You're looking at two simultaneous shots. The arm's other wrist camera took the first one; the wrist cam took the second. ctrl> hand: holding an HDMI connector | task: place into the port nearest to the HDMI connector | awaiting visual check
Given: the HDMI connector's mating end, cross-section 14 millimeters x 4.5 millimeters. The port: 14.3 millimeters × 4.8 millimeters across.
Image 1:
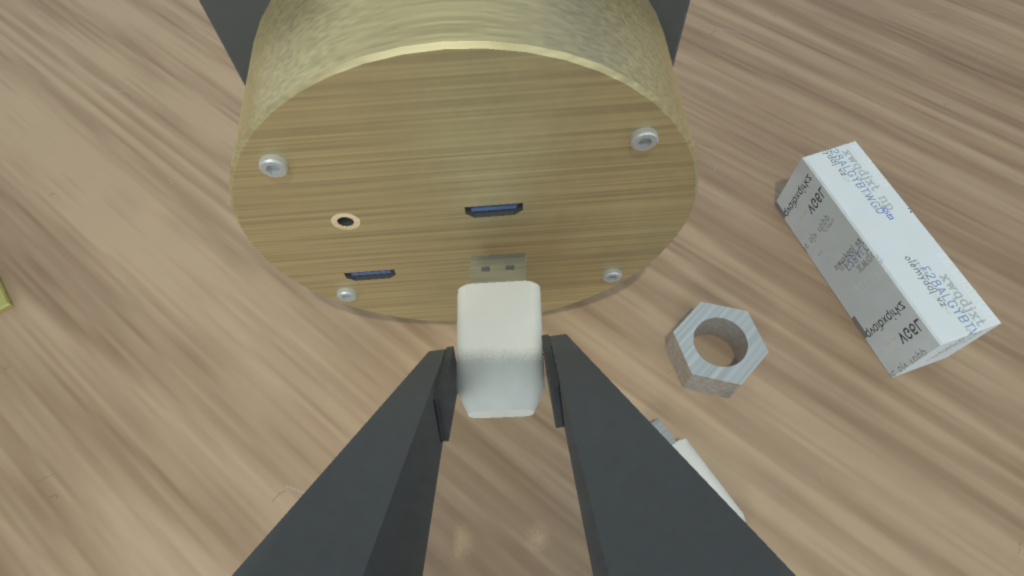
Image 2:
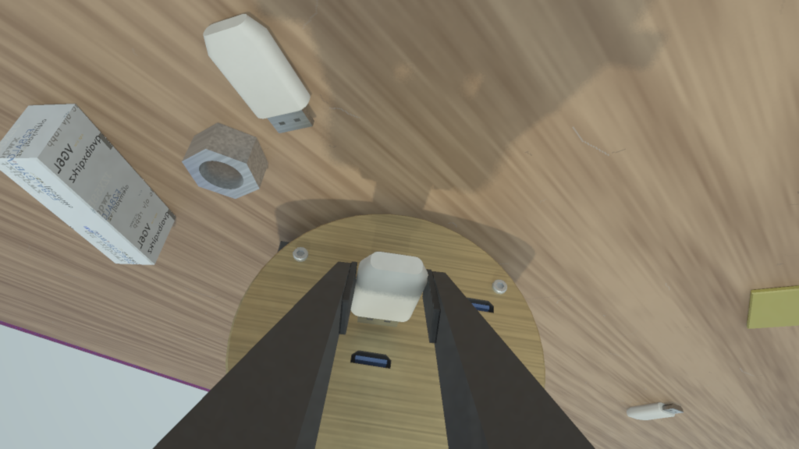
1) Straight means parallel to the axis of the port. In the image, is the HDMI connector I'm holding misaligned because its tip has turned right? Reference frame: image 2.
No
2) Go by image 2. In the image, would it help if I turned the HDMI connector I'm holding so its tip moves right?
Yes
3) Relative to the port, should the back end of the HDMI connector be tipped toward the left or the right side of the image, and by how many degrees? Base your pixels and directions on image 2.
Toward the left side, 2 degrees
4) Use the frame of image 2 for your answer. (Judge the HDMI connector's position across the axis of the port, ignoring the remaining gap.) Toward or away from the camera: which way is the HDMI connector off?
Away from the camera
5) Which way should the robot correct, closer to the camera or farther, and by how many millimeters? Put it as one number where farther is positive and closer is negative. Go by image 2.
-12.5 mm
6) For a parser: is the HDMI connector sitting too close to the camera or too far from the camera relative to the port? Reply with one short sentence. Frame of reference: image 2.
It is too far from the camera.
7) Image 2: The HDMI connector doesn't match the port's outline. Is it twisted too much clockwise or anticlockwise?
anticlockwise
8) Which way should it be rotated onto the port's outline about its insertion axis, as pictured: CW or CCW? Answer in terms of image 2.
CW
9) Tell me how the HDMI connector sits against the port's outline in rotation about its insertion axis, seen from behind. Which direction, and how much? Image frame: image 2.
Counterclockwise, 3 degrees
